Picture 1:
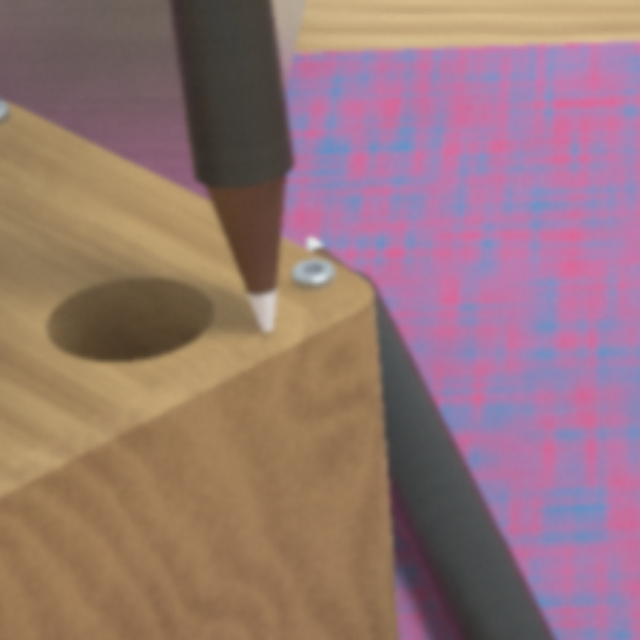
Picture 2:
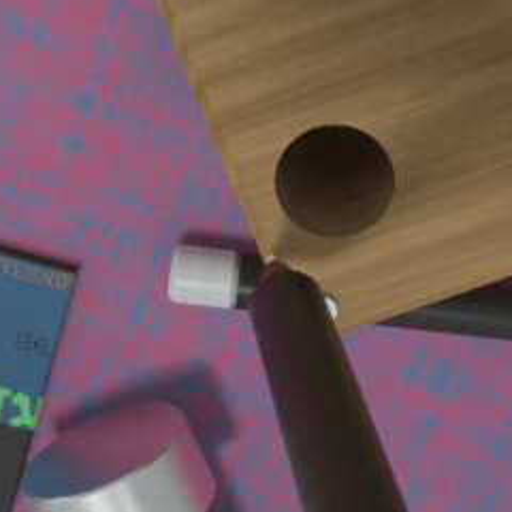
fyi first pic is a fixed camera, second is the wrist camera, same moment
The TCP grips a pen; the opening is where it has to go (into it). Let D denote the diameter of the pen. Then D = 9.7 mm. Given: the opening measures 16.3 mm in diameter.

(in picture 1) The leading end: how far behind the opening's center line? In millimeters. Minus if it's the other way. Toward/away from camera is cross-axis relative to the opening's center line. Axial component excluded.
-5.2

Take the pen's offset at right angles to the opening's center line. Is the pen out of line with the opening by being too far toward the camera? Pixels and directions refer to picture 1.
Yes

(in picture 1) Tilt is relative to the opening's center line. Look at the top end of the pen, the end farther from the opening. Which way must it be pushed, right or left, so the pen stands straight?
Right

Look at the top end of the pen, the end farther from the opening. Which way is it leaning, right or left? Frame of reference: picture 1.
Left

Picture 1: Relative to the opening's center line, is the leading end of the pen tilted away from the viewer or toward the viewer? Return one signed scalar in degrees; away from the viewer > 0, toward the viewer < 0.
-8

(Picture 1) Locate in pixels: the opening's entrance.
[130, 319]

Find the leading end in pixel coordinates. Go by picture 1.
[267, 329]

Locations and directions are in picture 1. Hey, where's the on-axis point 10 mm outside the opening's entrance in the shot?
[121, 230]

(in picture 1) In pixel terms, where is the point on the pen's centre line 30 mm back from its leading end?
[226, 41]

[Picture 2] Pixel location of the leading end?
[271, 258]

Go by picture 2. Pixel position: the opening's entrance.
[334, 181]

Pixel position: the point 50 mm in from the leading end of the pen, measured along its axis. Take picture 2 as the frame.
[325, 423]

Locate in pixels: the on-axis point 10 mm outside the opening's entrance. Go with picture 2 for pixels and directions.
[335, 206]

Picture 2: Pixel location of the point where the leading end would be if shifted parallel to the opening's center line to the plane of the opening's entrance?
[271, 258]

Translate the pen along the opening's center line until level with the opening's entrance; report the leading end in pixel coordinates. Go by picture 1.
[267, 331]

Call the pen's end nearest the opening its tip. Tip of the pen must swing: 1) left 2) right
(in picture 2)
2
